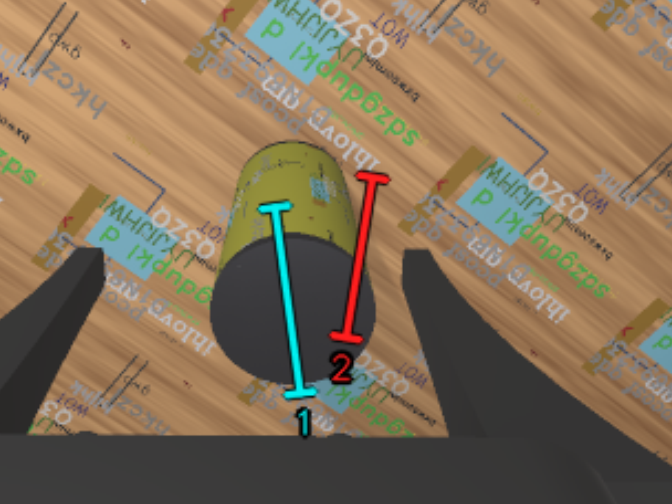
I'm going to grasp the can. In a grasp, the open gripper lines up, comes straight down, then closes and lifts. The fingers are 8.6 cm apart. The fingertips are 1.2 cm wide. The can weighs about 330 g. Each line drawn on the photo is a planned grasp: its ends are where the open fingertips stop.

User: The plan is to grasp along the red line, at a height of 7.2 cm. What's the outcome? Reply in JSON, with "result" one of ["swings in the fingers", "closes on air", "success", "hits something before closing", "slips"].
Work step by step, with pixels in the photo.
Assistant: Open fingertips: (346, 337) and (372, 177)
Way in: clear.
The fingers overlap it by 5.0 cm from their tips.
They meet a corner or a slope.
That's too steep for friction to hold.
Answer: {"result": "slips"}
